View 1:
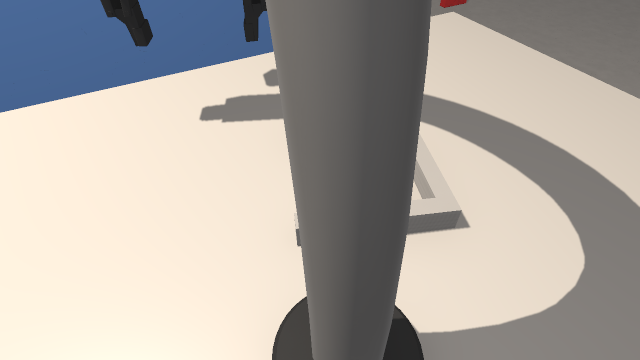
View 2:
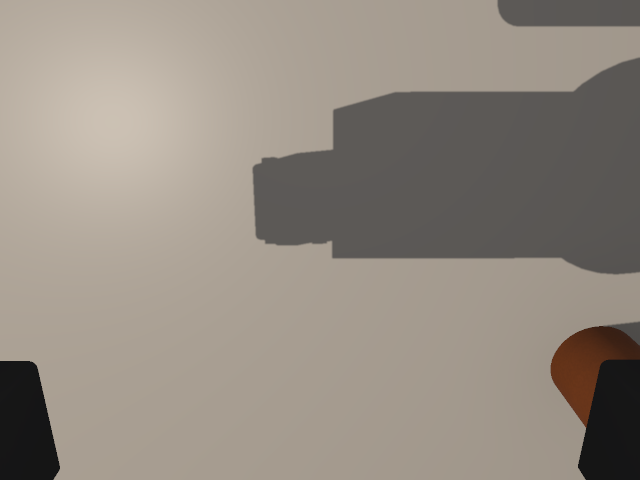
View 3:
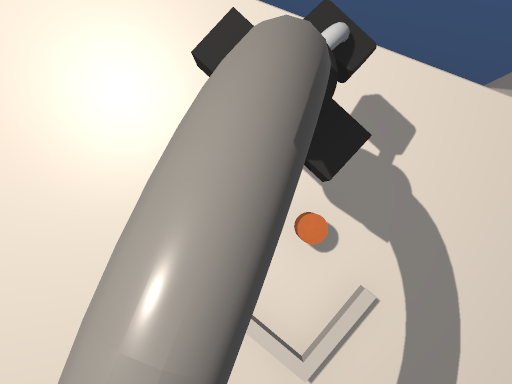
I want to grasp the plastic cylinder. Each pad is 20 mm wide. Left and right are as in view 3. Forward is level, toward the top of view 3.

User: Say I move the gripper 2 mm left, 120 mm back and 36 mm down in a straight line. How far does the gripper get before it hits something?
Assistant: All the way
